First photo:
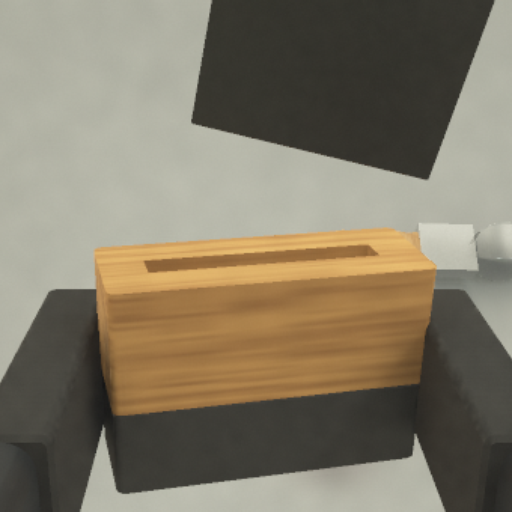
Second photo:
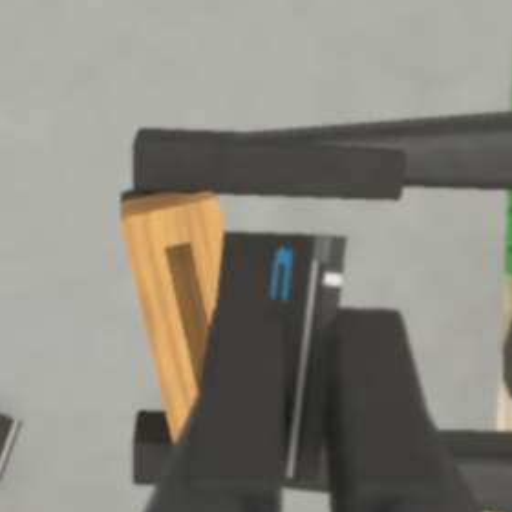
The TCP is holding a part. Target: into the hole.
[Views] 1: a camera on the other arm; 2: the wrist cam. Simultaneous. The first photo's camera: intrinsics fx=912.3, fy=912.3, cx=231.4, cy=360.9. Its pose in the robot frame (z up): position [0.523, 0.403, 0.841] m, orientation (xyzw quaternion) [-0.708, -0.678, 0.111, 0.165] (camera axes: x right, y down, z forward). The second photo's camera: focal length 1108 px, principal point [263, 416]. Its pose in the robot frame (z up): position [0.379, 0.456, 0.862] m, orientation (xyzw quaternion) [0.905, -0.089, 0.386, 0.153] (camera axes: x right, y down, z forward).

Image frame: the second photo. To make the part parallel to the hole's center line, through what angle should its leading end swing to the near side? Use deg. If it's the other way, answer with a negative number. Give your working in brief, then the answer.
Leading end at [220, 330]
30 mm back along its center line: [315, 358]
If it were straight, that would be at [246, 411]
The difference has a component of 28.4 px to the near side
At about 9.62 px/mm, that's 28.4 / 9.62 = 3.0 mm
Its back end leans asin(3.0 / 30) = 6° that way, so its leading end points to the far side
Answer: 6
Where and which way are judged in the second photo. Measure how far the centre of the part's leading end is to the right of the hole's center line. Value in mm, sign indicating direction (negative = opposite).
3.0
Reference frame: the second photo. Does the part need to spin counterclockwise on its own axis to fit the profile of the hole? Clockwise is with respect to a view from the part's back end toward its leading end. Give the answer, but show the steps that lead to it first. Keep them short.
Across its leading end, its midline runs from [209, 426] to [231, 232]
Matched to the hole, that would run from [241, 422] to [197, 234]
So it's rolled about 20° clockwise
Answer: Yes
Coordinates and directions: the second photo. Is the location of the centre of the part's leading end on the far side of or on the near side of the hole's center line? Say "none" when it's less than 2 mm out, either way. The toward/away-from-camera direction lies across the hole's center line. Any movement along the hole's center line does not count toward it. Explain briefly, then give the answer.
The second photo: leading end at [220, 330], hole at [197, 336]
The first photo: leading end at [310, 148], hole at [263, 257]
Let g be the gap along the axis, d the offset away from the second photo's camera, and s the offset to the right in the second photo
s ≈ 3.0 mm
In the second photo it looks -0.1 mm out along the axis: 0.28 g + 0.96 d - 0.03 s = -0.1
In the first photo it looks 11.0 mm out along the axis: 0.93 g - 0.12 d - 0.34 s = 11.0
Solving: g = 12.5 mm, d = -3.6 mm
Answer: Near side
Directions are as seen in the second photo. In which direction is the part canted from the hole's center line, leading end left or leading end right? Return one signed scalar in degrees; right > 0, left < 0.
-15
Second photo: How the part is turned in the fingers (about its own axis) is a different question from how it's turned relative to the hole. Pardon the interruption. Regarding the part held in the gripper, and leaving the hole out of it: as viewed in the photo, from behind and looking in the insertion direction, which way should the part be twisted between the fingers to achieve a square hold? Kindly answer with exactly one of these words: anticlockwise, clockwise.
anticlockwise
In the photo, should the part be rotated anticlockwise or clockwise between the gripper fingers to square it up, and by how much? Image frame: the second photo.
It should be rotated 5° anticlockwise between the fingers.
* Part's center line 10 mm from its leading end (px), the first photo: [336, 51]
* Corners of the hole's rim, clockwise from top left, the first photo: [143, 260], [368, 244], [379, 255], [148, 272]
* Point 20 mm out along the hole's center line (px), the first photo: [269, 65]
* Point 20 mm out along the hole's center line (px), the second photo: [209, 382]
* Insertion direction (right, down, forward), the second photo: [-0.12, -0.34, 0.93]
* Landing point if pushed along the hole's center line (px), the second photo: [212, 305]
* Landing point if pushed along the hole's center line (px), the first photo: [303, 265]
